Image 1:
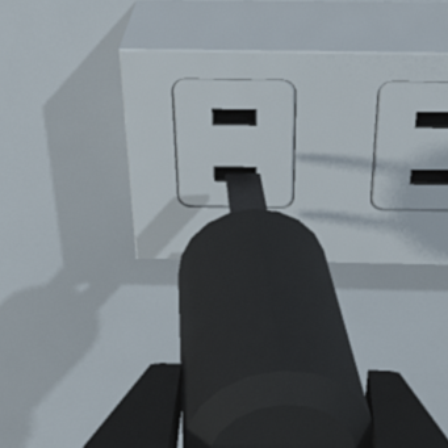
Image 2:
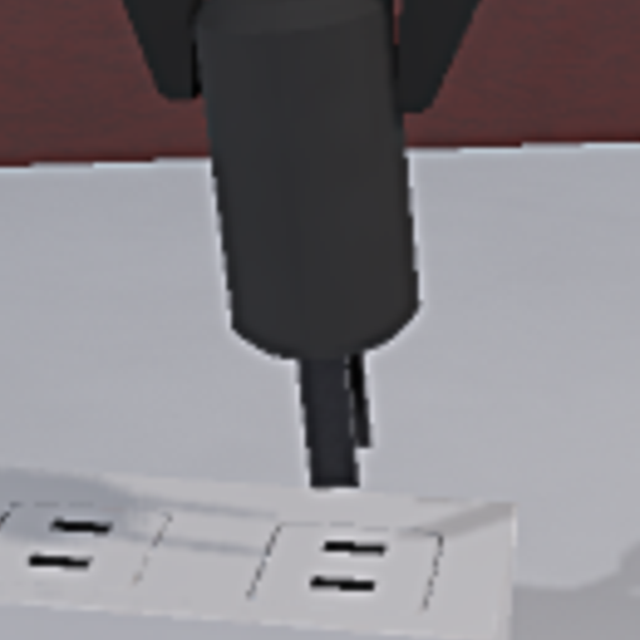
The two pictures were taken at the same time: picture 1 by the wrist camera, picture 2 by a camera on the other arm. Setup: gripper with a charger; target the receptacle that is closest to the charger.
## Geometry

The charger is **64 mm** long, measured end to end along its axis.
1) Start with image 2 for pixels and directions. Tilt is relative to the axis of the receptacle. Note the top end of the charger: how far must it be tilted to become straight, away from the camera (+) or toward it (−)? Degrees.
3.6°

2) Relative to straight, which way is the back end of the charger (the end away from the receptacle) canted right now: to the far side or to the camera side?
Camera side

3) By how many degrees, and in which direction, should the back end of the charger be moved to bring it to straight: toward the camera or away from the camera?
3.6°, away from the camera

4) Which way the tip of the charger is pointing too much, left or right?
It points too much to the right.

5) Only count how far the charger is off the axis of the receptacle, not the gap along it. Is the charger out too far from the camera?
Yes

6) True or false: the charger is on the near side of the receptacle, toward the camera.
False

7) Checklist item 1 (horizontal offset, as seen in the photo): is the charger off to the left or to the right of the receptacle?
Left
